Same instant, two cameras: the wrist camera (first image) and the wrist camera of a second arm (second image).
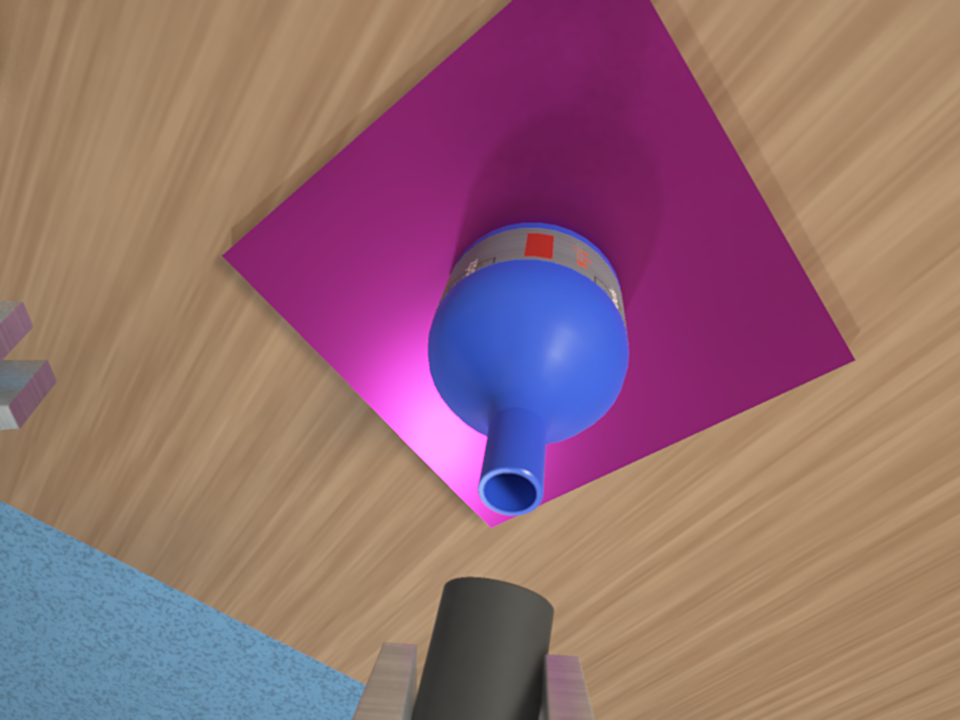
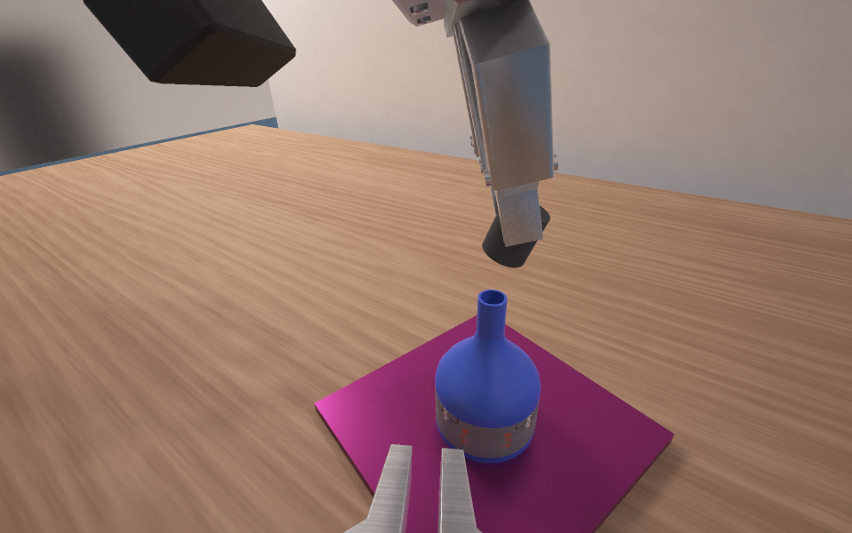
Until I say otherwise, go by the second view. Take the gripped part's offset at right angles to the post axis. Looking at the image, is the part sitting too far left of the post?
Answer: No
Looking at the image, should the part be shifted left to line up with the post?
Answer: Yes
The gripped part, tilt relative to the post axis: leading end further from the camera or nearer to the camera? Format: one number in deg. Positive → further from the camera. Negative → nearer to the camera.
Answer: 2
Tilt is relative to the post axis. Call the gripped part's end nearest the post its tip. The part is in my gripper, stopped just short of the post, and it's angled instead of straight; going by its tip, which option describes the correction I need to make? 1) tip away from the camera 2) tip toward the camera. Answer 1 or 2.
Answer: 2
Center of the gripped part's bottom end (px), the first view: (498, 598)
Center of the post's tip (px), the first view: (510, 492)
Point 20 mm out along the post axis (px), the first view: (499, 581)
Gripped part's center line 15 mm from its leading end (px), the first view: (478, 700)
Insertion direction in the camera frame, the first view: [0.12, -0.53, 0.84]
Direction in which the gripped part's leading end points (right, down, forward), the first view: [0.21, -0.78, 0.59]
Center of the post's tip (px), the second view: (492, 297)
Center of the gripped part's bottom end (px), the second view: (502, 253)
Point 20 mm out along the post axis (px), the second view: (495, 255)
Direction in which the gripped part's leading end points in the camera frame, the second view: [-0.32, 0.77, 0.56]
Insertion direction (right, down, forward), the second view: [0.03, 0.86, 0.50]
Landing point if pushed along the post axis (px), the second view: (499, 297)
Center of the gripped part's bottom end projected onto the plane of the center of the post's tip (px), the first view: (509, 504)
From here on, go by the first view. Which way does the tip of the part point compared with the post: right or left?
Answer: Right
